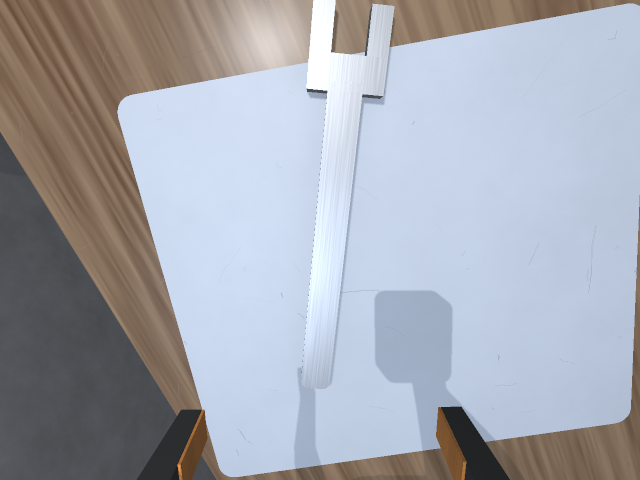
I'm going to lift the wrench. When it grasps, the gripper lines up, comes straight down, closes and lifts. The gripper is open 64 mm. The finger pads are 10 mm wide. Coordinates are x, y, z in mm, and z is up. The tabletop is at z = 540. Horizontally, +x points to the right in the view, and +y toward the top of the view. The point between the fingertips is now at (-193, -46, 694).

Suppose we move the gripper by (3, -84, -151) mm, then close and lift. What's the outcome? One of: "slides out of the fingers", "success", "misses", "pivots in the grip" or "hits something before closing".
pivots in the grip

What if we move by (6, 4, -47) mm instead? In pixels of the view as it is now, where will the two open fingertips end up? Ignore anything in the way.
(256, 330) and (416, 329)

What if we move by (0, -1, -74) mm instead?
(253, 312) and (387, 311)

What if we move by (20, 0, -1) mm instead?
(279, 420) and (506, 418)

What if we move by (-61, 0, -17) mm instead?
(32, 386) and (231, 384)

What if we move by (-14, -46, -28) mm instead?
(201, 472) and (369, 470)
